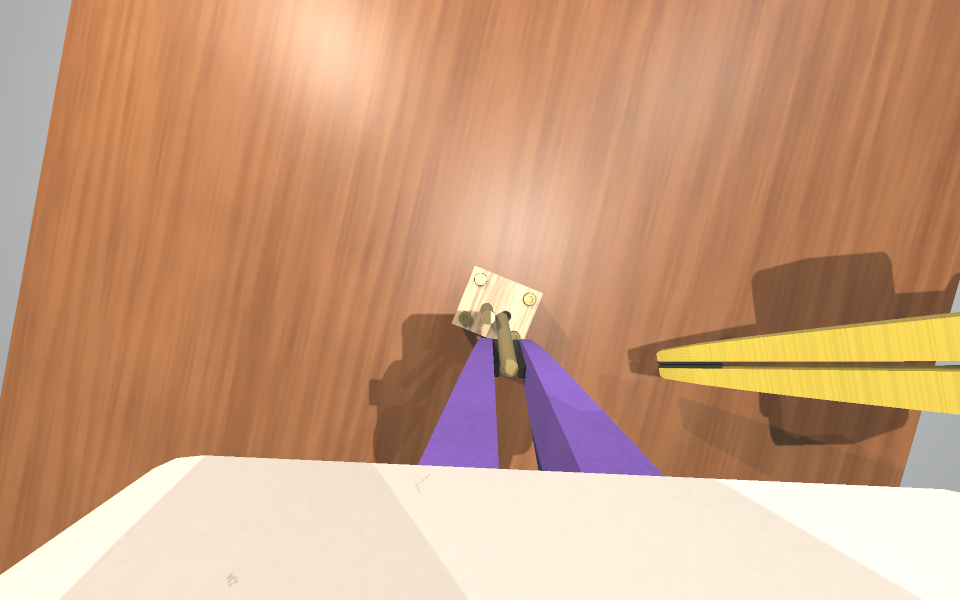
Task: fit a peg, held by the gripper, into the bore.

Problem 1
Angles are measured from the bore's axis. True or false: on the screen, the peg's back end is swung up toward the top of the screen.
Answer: False

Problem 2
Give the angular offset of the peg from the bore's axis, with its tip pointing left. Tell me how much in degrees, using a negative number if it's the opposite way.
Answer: -1

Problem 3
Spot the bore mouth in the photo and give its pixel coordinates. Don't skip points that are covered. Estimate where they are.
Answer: (505, 316)

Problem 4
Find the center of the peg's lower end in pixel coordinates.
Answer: (501, 318)

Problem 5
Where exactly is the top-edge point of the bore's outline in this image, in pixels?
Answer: (505, 311)

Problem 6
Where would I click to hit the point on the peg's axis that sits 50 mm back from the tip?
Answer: (506, 350)

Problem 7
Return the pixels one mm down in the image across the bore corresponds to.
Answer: 1.9

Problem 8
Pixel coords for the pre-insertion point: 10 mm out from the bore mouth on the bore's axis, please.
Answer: (506, 318)

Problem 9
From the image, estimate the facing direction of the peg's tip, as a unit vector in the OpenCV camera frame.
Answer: [0.03, -0.17, 0.99]

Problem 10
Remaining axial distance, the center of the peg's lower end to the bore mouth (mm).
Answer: Hard to tell when looking along the axis: roughly 2 to 22 mm. A look from the side would settle it.

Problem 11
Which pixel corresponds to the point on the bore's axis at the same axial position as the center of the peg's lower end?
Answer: (506, 318)

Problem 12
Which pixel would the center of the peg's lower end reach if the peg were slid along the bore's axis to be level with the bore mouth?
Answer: (500, 316)
